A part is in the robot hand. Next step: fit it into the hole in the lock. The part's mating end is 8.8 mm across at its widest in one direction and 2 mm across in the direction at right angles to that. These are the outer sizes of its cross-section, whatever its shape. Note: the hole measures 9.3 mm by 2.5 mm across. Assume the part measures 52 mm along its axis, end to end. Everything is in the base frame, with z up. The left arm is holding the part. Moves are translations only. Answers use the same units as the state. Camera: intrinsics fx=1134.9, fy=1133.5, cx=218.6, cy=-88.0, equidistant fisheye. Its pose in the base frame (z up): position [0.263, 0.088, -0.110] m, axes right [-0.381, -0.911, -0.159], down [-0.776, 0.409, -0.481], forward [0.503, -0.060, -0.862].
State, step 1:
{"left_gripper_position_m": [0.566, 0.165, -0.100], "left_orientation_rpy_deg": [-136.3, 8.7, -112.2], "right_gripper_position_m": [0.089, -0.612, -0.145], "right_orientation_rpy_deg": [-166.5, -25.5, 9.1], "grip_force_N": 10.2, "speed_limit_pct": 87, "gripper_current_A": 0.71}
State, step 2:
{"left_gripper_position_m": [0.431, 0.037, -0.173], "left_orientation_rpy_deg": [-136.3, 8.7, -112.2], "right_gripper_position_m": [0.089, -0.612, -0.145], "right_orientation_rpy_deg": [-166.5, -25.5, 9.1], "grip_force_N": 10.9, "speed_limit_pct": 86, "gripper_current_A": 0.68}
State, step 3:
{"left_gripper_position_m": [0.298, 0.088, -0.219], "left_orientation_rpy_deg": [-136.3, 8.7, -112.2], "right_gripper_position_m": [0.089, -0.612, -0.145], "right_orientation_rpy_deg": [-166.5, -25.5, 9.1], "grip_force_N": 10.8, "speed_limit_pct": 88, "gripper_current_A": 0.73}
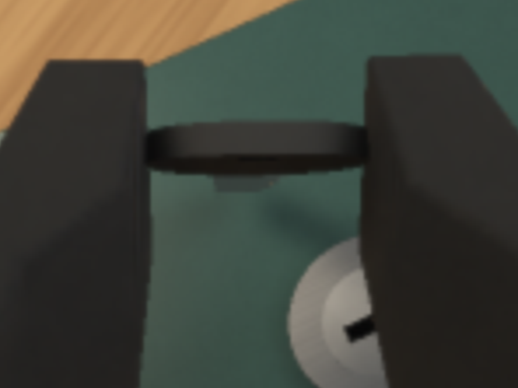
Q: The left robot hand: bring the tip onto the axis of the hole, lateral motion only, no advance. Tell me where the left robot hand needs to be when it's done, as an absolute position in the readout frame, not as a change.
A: [0.275, 0.080, -0.219]
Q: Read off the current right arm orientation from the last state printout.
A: [-166.5, -25.5, 9.1]
